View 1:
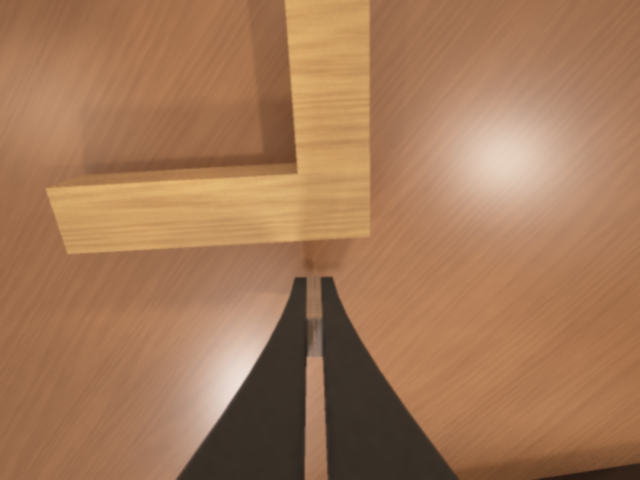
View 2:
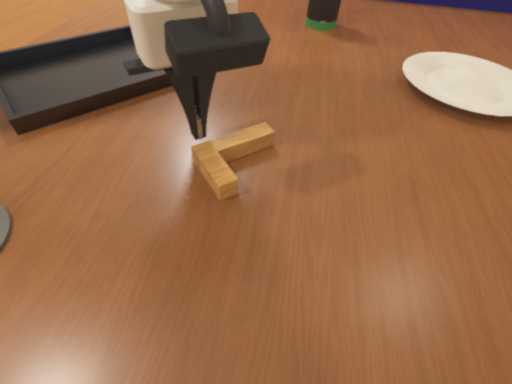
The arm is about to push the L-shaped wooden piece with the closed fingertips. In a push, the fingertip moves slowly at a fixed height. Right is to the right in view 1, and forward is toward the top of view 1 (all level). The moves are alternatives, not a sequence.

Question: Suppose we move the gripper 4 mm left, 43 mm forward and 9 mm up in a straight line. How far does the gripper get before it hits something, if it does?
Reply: About 18 mm

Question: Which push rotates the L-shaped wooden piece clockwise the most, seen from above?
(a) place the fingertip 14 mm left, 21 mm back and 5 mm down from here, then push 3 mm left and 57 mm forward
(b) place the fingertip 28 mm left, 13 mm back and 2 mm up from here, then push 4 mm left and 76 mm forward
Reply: (b)

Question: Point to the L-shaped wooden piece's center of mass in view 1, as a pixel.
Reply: (254, 167)

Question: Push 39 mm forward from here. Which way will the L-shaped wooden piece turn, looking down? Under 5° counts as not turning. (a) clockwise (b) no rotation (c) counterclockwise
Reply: c

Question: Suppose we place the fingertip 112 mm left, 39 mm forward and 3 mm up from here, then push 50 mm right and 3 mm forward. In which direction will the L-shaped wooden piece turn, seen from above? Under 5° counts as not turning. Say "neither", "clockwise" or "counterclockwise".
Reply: neither

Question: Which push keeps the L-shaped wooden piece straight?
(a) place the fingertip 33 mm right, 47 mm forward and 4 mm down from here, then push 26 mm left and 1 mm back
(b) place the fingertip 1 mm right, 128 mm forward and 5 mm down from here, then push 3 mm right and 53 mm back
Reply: (a)

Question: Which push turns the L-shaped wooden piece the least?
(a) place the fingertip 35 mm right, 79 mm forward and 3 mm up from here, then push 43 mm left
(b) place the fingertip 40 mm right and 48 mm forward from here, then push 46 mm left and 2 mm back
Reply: (b)

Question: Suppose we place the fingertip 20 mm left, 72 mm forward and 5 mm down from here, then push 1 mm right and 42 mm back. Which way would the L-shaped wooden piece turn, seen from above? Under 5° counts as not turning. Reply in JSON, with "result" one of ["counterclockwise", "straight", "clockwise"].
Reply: {"result": "straight"}

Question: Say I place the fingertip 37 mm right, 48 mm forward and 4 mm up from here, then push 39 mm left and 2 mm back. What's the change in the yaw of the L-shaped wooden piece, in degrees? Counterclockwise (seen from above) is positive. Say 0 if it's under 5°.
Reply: 0

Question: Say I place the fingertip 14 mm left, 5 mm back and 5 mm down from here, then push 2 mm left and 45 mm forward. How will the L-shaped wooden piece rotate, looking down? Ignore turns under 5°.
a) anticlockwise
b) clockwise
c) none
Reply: c

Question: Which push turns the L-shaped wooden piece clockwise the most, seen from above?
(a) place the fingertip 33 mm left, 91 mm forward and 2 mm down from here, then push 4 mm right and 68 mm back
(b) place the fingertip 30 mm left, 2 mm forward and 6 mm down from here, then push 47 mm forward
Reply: (b)

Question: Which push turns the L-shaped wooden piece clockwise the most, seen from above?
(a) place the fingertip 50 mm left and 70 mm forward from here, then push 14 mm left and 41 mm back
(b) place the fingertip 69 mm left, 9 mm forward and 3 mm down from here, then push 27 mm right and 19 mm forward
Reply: (b)
